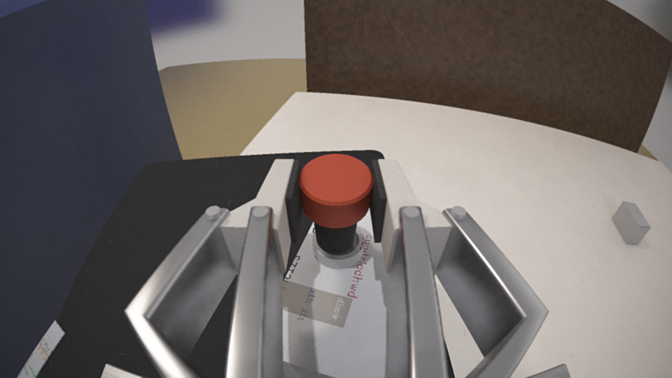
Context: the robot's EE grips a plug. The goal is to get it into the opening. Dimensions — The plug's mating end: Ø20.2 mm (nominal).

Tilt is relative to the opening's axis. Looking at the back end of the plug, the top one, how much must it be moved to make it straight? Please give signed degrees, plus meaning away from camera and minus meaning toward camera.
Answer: +7°

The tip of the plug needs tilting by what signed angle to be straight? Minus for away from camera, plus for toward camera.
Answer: +7°

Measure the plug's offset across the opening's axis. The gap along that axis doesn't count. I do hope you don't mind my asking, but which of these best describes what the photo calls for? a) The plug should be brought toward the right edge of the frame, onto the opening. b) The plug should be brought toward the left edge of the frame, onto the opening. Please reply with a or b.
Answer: a

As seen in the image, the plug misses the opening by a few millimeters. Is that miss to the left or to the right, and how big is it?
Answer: To the left, 1.5 mm

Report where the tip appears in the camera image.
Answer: (335,237)

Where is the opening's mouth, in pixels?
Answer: (338,239)

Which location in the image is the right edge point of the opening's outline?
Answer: (359,239)

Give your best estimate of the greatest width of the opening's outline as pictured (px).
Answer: 41

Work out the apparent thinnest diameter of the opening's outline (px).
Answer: 31

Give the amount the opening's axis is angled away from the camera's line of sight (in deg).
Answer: 41

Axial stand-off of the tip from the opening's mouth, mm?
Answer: 2.2 mm

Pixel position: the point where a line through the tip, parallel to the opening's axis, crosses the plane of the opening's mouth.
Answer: (335,240)

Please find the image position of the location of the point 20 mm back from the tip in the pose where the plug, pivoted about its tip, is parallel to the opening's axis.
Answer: (335,207)

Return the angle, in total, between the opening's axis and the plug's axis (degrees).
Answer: 7
